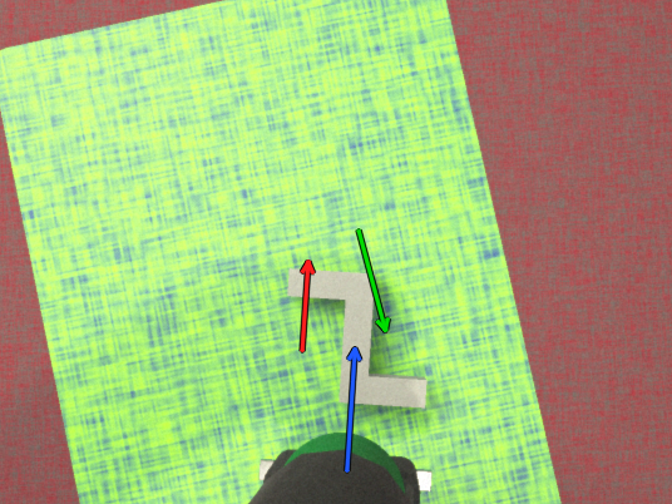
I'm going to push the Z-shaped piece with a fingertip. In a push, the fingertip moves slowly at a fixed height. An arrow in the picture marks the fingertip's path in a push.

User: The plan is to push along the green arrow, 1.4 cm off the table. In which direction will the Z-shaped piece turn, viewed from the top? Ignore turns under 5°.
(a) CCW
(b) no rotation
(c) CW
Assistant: c
